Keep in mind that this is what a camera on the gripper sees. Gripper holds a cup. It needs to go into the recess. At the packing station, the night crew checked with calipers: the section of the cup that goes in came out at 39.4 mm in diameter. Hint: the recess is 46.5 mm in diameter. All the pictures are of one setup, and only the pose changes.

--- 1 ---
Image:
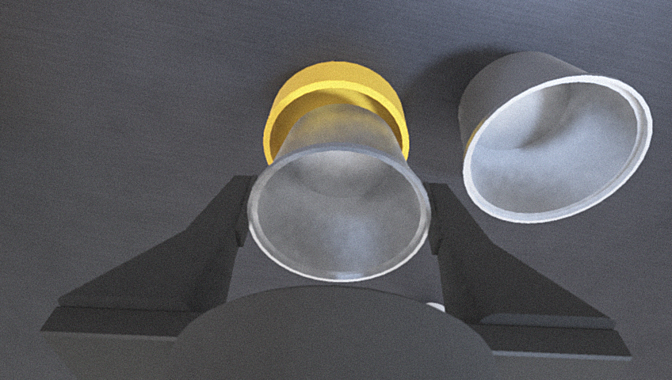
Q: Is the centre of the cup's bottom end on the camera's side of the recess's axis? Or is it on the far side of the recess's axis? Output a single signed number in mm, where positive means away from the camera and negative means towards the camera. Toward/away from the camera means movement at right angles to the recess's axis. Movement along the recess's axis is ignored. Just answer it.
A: 1.4
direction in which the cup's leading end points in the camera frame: [0.03, -0.62, 0.78]
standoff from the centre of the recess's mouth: 0.8 mm

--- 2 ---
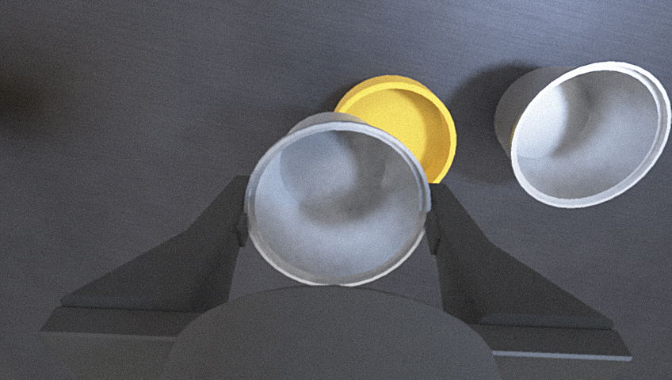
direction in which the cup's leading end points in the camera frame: [-0.05, -0.42, 0.90]
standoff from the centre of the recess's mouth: 18.1 mm

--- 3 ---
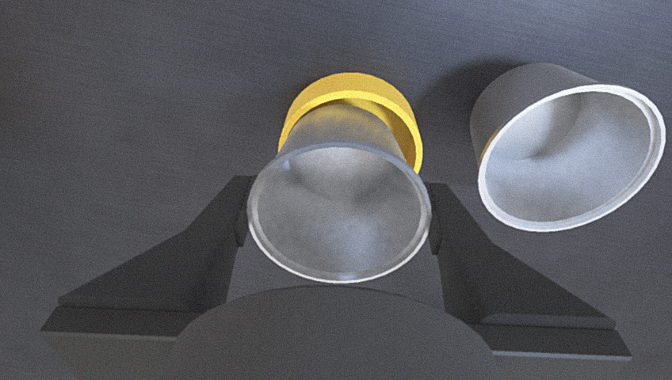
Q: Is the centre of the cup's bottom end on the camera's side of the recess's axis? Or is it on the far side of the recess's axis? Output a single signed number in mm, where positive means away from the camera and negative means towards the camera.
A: -1.2
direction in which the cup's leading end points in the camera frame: [0.03, -0.59, 0.80]
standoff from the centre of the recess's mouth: 0.2 mm

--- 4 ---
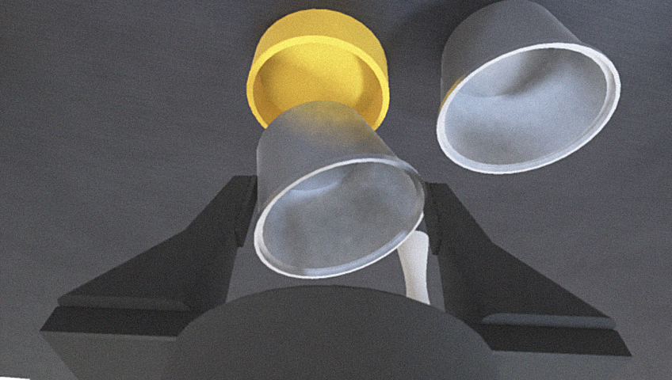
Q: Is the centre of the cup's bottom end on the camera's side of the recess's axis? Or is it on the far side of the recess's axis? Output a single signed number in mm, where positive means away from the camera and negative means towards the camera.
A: 6.6
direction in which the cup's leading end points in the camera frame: [-0.28, -0.70, 0.66]
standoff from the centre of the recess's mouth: 17.4 mm

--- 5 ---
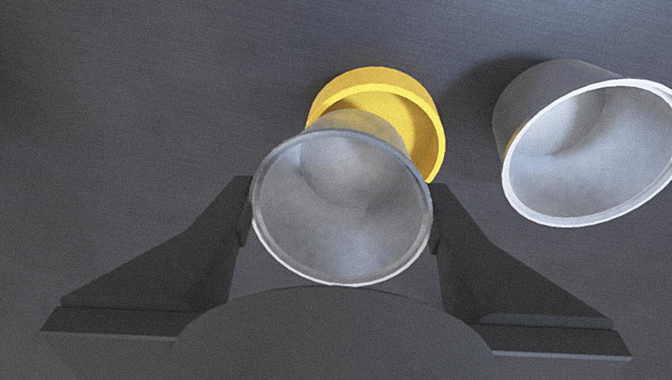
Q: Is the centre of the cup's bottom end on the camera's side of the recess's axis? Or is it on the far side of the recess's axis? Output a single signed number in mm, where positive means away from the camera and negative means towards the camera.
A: 1.8
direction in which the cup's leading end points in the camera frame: [0.14, -0.50, 0.86]
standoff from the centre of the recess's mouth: 3.9 mm

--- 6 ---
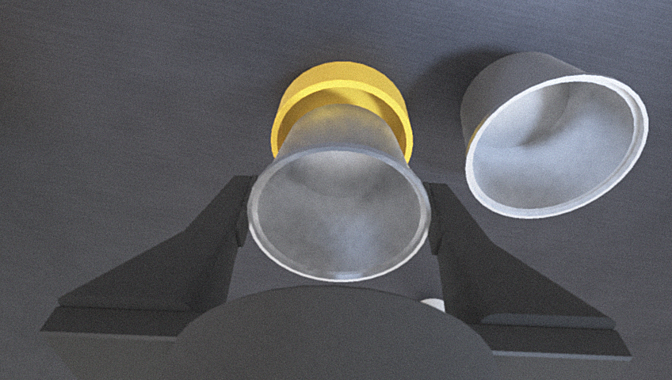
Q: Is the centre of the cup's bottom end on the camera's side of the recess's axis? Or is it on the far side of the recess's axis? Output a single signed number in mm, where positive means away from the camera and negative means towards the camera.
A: 0.0
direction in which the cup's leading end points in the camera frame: [0.03, -0.62, 0.78]
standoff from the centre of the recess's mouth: 4.7 mm

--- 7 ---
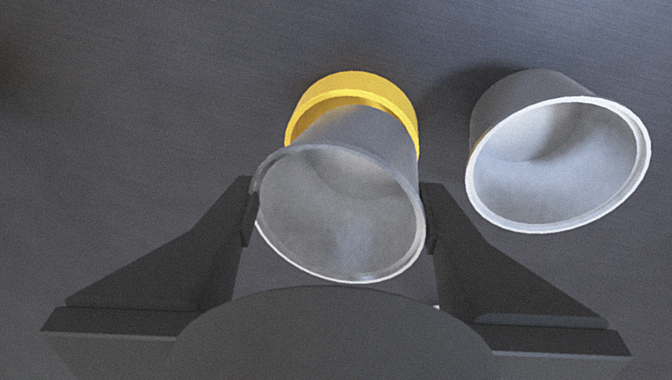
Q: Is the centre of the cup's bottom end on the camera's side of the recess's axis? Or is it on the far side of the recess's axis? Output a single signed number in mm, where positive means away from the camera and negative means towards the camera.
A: -5.6
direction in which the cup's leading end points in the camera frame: [0.26, -0.60, 0.76]
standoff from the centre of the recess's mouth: 9.6 mm

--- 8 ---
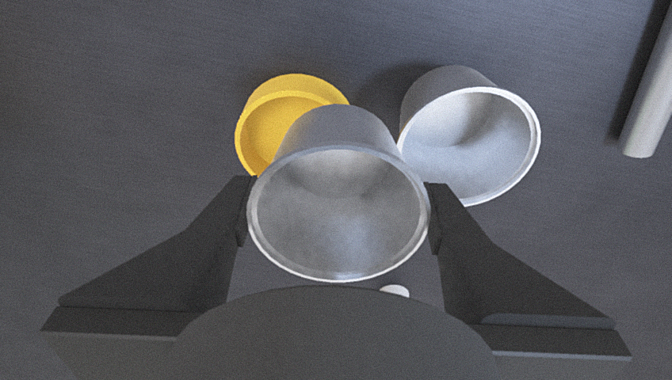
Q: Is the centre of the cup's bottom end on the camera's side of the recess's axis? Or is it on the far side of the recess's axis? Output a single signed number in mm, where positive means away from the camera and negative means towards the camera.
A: -14.0
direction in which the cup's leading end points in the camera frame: [0.00, -0.61, 0.79]
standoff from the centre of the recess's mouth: 23.2 mm
